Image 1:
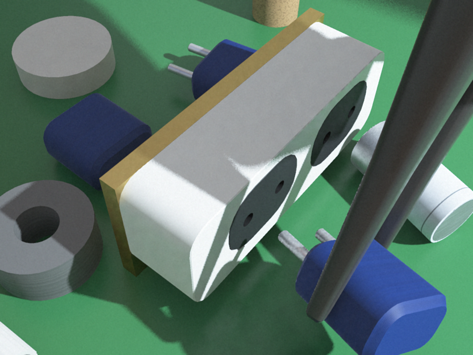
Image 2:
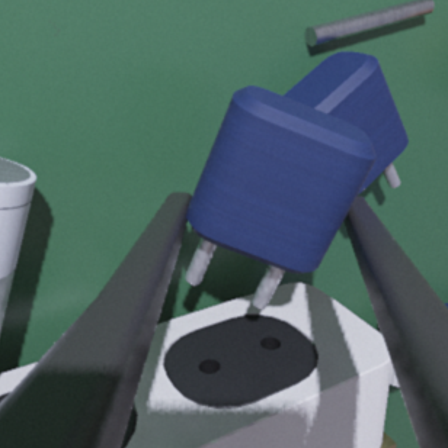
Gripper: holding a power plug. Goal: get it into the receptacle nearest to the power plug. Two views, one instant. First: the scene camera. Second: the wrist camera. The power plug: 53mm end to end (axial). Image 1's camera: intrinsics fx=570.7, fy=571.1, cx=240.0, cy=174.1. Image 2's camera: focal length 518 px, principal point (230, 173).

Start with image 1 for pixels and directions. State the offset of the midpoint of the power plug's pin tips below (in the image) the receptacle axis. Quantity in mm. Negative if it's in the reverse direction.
2.2

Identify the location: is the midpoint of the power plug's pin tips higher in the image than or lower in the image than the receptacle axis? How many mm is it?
lower, 2.2 mm

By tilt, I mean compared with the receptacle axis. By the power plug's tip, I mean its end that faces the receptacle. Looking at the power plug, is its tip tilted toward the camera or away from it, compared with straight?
away

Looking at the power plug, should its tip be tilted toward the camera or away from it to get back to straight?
toward

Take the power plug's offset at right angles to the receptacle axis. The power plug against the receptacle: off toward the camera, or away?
away

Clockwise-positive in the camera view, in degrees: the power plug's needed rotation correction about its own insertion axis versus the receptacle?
-32.8°

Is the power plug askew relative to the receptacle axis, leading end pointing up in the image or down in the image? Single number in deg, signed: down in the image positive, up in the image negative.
-7.6

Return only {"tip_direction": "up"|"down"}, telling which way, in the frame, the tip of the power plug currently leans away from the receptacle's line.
{"tip_direction": "up"}
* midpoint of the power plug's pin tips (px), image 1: (301, 233)
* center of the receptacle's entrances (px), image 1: (264, 203)
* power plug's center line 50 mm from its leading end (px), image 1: (404, 325)
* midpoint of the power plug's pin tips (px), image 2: (225, 293)
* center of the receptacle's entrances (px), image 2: (241, 354)
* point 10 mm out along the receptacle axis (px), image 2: (241, 323)
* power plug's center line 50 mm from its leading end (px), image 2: (303, 125)
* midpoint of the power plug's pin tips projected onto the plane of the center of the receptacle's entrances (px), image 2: (225, 343)
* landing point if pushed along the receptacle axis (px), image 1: (265, 210)
